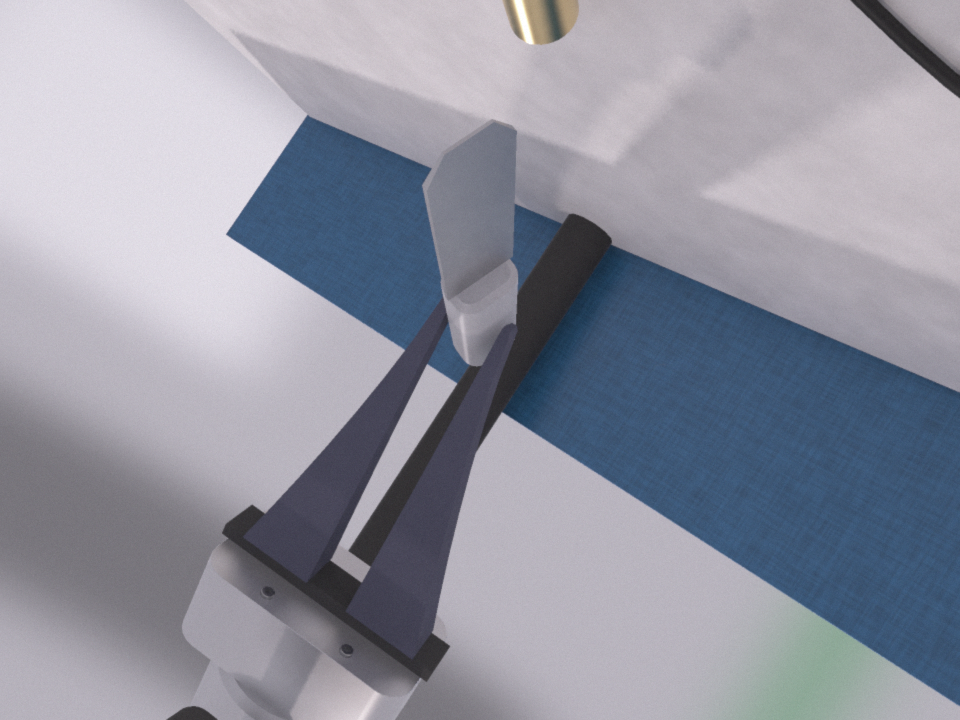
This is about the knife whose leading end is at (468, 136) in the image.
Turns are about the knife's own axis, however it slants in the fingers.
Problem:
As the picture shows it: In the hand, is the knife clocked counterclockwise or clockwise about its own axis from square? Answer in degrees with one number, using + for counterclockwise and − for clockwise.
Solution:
-20.4
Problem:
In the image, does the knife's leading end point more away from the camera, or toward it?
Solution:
Toward
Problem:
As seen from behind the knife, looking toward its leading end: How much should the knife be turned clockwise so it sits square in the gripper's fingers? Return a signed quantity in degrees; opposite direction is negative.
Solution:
20.4
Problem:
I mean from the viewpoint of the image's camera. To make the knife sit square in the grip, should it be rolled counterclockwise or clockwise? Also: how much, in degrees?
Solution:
20.4° counterclockwise
